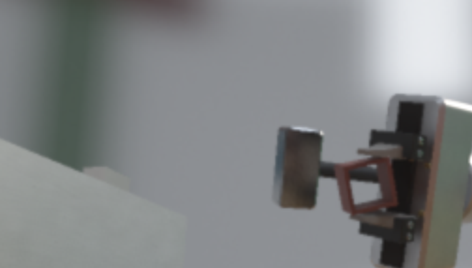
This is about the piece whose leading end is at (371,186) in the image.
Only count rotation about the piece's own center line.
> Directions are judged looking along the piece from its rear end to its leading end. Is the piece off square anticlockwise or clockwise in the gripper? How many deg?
Clockwise, 17 degrees
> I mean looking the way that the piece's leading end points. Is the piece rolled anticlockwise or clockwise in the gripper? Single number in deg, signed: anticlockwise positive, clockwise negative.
-17
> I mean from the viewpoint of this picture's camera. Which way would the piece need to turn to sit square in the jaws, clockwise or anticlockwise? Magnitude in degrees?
Clockwise, 17 degrees
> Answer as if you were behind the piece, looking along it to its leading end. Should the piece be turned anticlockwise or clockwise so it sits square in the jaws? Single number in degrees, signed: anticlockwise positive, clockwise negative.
17
